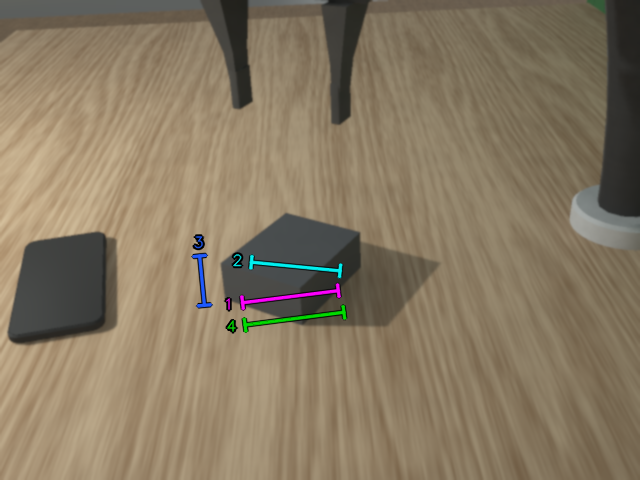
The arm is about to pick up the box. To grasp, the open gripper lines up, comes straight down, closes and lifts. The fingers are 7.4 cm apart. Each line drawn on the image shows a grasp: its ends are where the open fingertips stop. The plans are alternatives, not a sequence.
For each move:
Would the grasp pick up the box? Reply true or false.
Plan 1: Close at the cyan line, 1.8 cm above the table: false
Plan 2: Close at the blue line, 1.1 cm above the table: false
